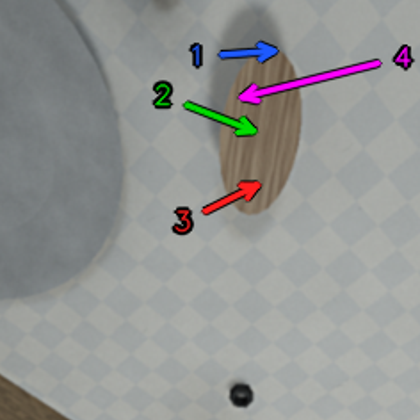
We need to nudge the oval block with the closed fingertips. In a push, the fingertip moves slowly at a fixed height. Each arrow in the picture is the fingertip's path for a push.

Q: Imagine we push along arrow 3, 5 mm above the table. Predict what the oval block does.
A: It slides, and turns counterclockwise by about 25° (seen from above).
